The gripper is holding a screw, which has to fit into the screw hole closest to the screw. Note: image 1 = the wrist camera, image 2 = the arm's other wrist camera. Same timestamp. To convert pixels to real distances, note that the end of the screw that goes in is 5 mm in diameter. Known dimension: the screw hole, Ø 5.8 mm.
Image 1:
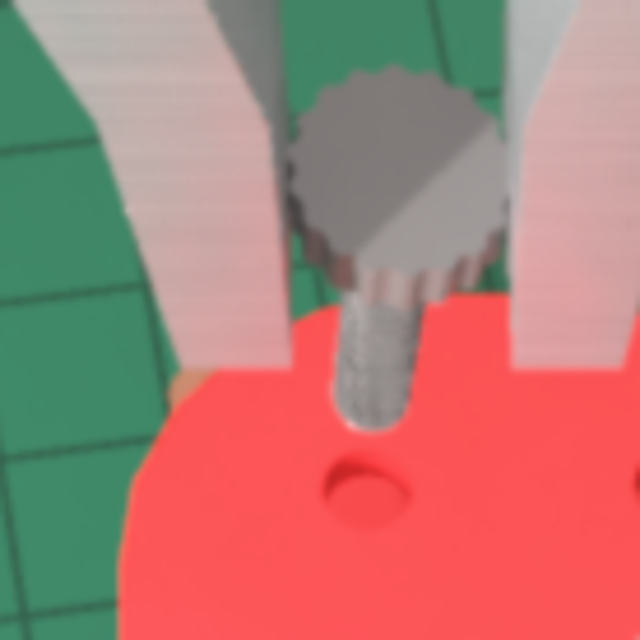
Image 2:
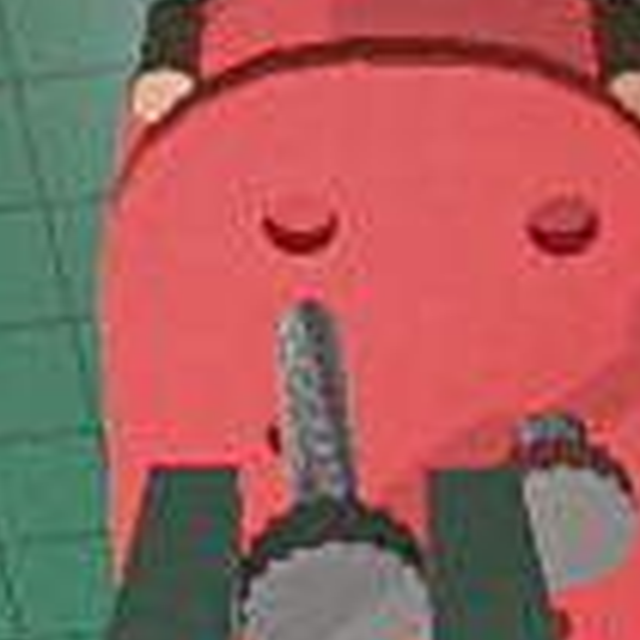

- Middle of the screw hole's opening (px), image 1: [367, 489]
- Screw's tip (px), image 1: [371, 397]
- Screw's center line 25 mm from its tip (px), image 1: [397, 205]
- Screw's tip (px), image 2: [305, 323]
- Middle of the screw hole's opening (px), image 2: [300, 225]
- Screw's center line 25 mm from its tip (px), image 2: [331, 566]
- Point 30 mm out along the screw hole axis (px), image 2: [293, 463]
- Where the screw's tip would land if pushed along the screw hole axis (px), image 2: [307, 228]
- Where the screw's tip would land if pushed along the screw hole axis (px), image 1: [376, 494]
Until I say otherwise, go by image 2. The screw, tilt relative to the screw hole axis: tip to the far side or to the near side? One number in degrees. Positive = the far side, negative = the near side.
-4
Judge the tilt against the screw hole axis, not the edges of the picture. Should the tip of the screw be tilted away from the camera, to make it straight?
Yes
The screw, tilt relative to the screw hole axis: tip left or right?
Left
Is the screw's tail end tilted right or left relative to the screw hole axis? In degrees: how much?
Right, 5°
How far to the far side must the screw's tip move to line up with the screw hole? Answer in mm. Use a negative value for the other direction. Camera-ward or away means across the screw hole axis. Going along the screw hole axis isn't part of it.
-0.3
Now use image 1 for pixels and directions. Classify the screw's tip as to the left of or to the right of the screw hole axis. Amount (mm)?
Right, 0.6 mm
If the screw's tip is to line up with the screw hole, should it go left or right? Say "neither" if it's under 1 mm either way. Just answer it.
neither
